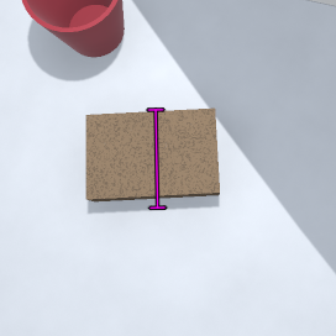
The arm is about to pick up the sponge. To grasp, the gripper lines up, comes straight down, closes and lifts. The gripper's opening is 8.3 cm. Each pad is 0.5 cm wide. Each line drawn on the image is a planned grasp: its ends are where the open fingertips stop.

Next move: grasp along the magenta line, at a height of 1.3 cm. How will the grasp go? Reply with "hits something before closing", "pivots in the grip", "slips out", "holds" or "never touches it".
holds
